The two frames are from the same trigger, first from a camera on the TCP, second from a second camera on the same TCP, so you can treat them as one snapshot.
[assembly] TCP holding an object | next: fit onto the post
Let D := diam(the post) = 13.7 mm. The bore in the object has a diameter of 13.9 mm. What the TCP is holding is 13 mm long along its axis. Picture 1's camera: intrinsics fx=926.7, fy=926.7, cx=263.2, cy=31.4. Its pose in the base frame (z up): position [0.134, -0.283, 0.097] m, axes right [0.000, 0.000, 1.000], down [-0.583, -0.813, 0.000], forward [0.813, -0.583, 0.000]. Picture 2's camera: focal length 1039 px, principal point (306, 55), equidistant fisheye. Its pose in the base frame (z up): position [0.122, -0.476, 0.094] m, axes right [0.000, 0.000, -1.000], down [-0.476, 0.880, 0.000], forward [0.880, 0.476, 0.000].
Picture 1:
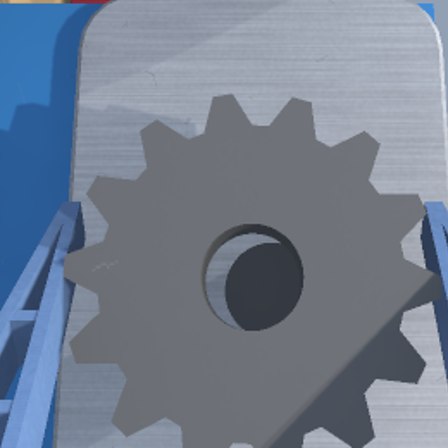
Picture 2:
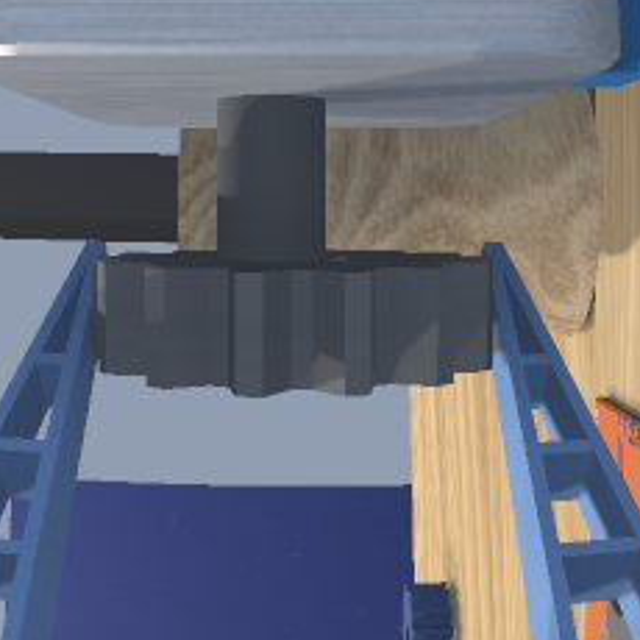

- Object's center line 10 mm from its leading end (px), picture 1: (252, 277)
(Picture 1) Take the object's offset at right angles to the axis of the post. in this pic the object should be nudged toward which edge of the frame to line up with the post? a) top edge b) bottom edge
b
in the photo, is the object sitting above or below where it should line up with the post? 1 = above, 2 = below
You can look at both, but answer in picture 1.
1
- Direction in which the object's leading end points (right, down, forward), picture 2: [0.00, -0.99, 0.14]
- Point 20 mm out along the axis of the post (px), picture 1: (272, 283)
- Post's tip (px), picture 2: (271, 257)
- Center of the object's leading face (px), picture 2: (293, 258)
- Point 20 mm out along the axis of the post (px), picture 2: (271, 414)
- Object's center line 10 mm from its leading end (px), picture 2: (293, 337)
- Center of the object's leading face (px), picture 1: (252, 281)
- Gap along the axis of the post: 0.1 mm
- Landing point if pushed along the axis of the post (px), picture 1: (252, 281)
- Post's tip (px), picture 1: (271, 290)
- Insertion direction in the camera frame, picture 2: [0.00, -0.99, 0.14]
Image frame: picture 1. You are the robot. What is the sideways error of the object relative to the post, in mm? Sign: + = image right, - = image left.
-2.7 mm
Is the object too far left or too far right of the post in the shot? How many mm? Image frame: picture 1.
Left, 2.7 mm
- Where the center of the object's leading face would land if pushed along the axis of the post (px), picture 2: (293, 257)
